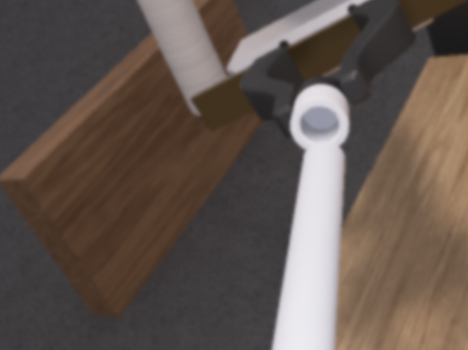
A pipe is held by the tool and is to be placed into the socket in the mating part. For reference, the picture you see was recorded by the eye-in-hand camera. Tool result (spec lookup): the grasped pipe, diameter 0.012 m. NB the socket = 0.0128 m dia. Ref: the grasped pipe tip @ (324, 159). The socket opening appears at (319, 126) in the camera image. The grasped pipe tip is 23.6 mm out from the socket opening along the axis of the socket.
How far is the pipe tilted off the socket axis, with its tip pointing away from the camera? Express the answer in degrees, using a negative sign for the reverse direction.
-1
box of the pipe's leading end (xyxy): [304, 141, 344, 177]
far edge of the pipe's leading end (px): (322, 177)
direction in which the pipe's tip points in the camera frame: [-0.01, -0.38, 0.93]
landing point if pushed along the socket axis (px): (327, 129)
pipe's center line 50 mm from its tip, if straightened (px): (315, 249)
